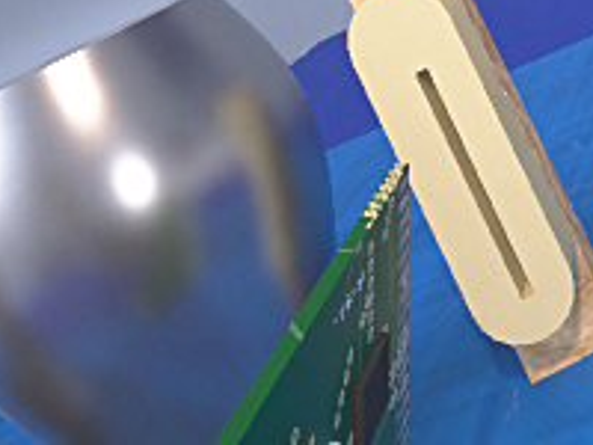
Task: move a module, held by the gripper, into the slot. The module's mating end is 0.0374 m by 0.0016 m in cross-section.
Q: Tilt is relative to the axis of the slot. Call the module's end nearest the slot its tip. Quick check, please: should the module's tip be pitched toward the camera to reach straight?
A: No

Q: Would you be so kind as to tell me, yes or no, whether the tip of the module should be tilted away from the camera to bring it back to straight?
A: Yes

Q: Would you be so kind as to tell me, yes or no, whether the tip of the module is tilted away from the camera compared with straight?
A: No

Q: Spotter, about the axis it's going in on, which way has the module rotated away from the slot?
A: Clockwise

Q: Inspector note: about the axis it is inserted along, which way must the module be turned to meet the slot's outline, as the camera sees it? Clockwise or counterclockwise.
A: counterclockwise

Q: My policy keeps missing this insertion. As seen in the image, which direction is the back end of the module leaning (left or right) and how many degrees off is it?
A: Left, 2 degrees

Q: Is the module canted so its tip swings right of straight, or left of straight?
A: Right

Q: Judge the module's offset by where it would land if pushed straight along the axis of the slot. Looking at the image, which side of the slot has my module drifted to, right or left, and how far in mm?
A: Left, 2 mm
